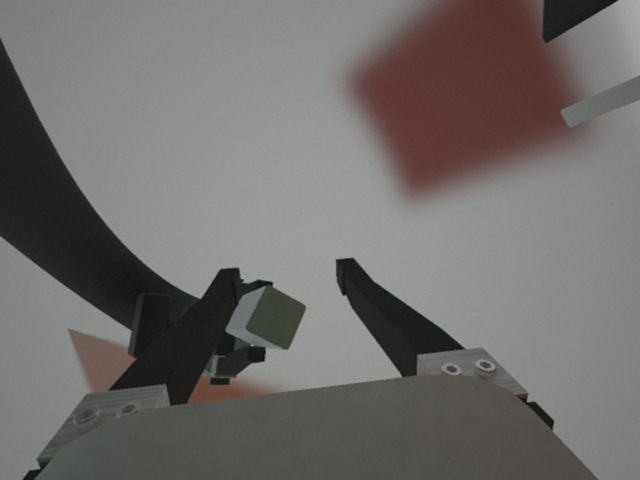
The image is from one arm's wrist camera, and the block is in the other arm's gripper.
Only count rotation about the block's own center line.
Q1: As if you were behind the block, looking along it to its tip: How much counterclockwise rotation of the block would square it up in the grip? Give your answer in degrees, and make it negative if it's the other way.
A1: -19.6

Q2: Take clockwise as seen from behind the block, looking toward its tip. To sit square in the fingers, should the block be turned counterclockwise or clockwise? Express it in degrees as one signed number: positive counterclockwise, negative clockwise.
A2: -19.6

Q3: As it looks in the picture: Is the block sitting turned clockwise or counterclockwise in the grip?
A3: Clockwise

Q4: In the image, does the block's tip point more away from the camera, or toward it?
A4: Toward

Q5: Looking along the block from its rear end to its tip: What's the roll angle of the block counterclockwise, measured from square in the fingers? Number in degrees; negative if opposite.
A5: 19.6
